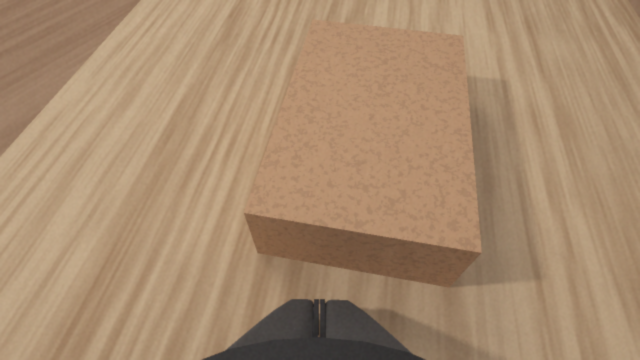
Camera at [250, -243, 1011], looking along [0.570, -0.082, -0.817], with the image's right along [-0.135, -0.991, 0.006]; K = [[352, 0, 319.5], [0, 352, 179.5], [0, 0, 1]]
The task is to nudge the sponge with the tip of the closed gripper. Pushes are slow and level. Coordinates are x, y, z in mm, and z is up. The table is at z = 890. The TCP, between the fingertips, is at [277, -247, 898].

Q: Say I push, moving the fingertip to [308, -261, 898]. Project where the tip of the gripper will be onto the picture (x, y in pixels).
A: [346, 225]

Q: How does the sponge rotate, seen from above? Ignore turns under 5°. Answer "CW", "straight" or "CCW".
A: straight
